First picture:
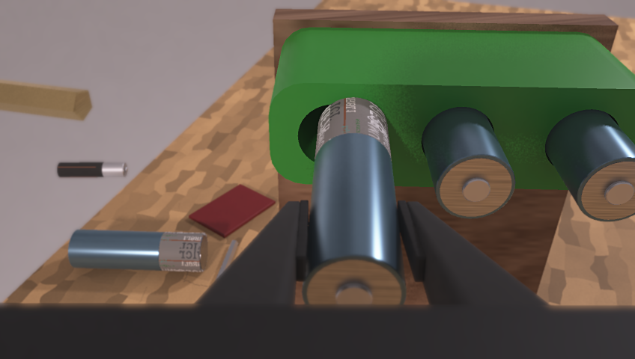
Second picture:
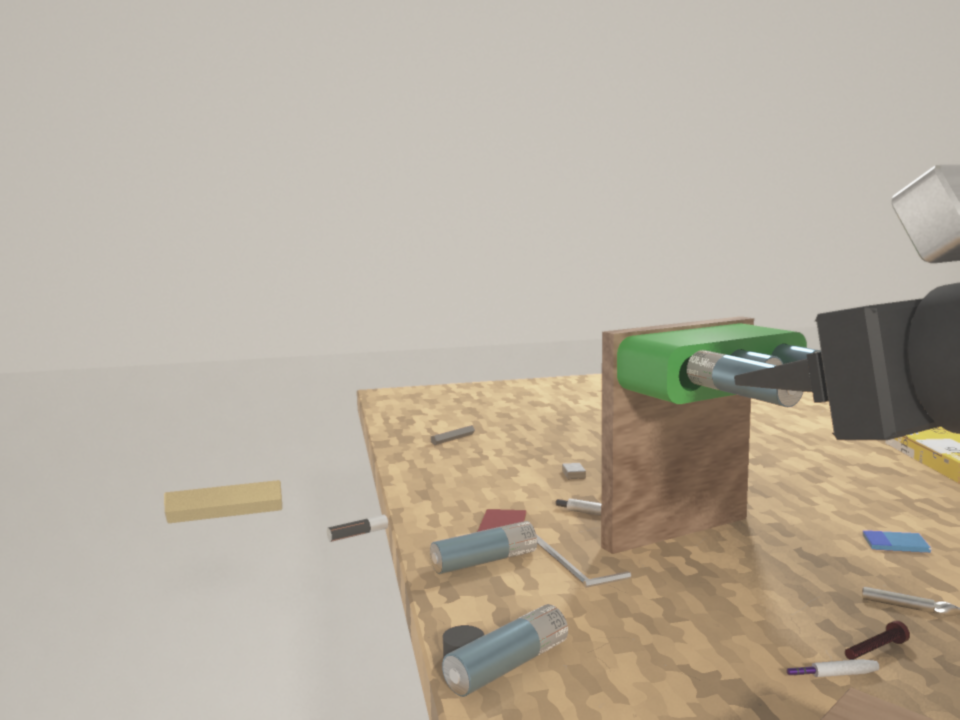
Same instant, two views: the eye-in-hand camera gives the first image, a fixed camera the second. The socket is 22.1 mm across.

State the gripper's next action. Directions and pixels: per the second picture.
Move the held battery 4.7 mm toward the bottom of the picture and 4.5 mm toward the viewer. Then slide it straight in.
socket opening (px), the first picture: [333, 136]
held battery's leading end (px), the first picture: [352, 128]
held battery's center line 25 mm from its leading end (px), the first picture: [352, 173]
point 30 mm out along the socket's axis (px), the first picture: [333, 192]
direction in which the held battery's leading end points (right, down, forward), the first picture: [0.05, -0.55, 0.83]
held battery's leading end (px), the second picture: [700, 367]
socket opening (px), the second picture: [692, 373]
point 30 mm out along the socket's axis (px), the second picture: [729, 382]
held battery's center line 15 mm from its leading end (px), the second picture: [717, 371]
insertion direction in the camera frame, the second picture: [-0.46, -0.15, 0.87]
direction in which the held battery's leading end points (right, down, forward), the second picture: [-0.44, -0.15, 0.88]
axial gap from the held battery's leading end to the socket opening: 0.4 mm
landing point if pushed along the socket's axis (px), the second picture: [699, 367]
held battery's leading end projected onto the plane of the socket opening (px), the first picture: [352, 127]

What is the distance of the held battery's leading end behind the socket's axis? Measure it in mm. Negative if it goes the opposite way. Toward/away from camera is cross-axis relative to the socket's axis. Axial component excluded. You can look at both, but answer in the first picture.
-2.9

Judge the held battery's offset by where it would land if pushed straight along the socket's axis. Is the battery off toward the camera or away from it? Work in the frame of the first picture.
toward
